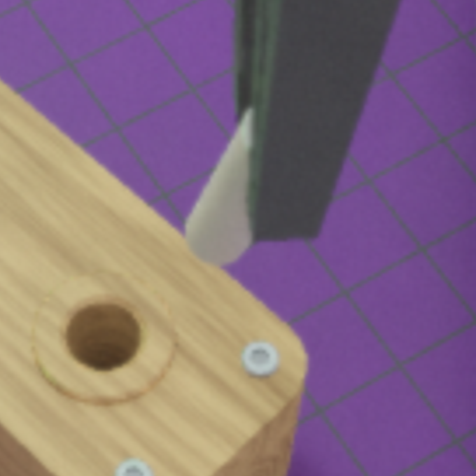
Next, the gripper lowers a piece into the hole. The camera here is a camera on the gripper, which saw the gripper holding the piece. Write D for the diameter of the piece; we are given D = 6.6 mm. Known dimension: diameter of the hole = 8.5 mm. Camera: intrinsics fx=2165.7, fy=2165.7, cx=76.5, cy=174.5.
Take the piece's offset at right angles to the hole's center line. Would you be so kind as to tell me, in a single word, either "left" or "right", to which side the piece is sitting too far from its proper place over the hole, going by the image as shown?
right
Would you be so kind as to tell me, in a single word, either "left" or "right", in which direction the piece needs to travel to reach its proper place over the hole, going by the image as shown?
left
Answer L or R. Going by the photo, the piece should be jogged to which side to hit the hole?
L
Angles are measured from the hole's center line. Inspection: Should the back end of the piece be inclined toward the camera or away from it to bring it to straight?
The back end should be inclined 11° away from the camera.
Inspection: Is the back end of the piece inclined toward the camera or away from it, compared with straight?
The back end is inclined 11° toward the camera.
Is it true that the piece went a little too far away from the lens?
Yes
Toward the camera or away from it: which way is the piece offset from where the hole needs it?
Away
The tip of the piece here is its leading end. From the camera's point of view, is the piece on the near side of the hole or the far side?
The far side.
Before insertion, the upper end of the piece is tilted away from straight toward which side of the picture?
Right
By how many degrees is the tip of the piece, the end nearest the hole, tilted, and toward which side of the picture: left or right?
9° to the left
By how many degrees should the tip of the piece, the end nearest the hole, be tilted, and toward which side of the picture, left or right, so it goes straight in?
9° to the right
